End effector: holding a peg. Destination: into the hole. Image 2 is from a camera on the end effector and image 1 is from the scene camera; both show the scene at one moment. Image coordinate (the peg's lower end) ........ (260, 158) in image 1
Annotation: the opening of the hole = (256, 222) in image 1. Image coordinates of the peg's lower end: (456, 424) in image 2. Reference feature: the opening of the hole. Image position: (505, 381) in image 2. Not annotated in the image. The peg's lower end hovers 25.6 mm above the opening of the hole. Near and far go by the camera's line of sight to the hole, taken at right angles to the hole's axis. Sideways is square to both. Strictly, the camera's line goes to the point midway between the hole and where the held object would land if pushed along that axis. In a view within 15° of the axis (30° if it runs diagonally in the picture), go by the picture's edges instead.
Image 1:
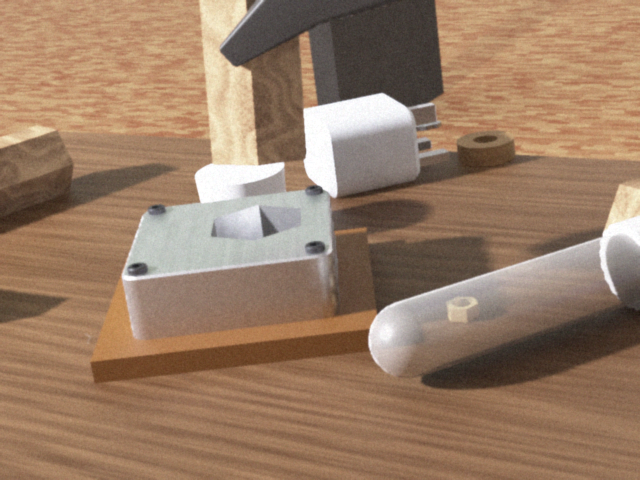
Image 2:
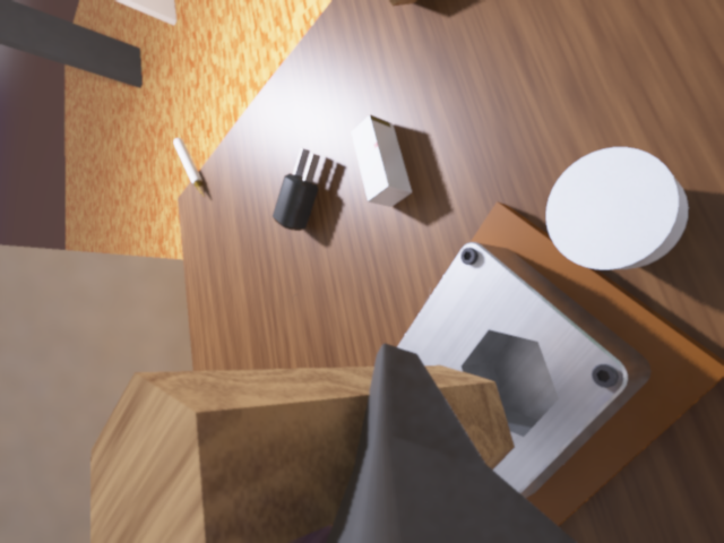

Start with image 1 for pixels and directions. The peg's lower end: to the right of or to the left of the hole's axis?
right
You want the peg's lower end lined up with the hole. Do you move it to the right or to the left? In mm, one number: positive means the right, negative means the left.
-4.7
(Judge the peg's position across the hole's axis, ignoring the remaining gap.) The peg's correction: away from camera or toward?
Away from the camera.
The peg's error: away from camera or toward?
Toward the camera.
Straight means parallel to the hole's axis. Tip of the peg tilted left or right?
Left
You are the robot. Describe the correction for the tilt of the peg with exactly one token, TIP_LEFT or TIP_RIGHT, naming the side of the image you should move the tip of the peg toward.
TIP_RIGHT
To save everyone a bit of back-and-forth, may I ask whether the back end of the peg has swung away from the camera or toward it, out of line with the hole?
Away
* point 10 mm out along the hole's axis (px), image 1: (252, 195)
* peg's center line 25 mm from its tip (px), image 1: (255, 84)
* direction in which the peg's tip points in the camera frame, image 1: [0.06, 0.98, 0.20]
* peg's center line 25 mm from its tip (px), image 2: (411, 435)
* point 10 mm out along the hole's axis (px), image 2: (489, 384)
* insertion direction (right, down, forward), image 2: [0.74, 0.06, 0.67]
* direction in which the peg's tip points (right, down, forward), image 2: [0.63, 0.15, 0.77]
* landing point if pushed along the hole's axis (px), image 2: (501, 411)
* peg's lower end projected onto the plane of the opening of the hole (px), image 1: (271, 228)
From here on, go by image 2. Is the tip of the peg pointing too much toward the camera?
No
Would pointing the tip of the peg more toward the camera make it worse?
No
